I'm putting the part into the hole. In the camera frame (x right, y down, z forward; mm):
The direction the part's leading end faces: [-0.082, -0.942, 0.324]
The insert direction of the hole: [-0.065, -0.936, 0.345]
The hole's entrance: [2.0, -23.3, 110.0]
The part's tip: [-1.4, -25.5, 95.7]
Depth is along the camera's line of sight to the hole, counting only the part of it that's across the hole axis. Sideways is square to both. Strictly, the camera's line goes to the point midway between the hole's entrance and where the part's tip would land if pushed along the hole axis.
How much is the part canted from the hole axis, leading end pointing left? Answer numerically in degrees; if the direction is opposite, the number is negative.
1

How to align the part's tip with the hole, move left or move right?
Right

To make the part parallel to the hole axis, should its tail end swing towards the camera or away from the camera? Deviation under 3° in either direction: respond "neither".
neither

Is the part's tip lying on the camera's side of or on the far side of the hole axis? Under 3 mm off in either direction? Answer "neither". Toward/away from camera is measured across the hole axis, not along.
Camera's side
